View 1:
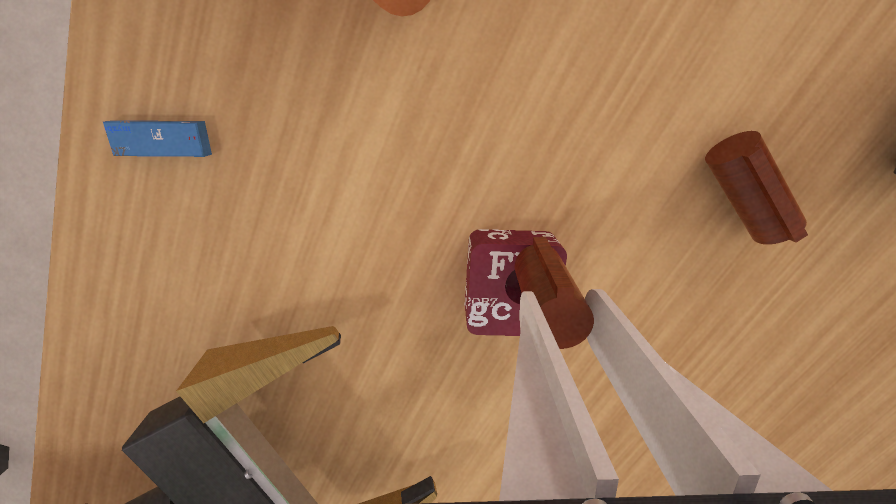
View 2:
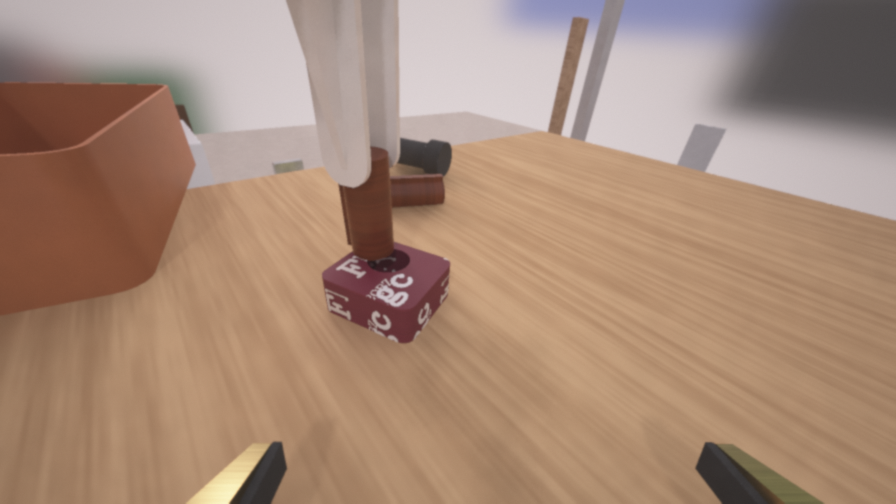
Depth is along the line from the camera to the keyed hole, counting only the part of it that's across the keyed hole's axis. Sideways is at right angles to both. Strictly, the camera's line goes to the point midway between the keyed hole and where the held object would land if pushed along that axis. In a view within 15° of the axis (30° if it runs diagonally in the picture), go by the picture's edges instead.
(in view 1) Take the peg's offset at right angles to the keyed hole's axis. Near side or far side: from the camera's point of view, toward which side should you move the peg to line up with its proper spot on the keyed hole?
Far side
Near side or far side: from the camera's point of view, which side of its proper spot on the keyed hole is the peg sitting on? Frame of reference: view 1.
Near side
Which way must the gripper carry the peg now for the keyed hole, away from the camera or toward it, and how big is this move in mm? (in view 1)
Away from the camera, 9 mm.
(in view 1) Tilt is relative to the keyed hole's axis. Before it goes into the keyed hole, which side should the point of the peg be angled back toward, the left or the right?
It should be angled back toward the left.
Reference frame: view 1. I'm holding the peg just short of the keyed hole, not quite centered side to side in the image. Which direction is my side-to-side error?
Rightward.
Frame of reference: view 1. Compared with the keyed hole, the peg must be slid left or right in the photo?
Left
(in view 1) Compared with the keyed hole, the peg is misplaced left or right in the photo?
Right
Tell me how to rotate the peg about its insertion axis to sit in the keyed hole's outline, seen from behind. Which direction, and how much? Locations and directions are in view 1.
Clockwise, 4 degrees
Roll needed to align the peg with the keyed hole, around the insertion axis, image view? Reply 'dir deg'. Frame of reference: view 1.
cw 4
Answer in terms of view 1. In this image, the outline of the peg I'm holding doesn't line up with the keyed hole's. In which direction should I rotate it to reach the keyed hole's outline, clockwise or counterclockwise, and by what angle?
Clockwise, 4°.
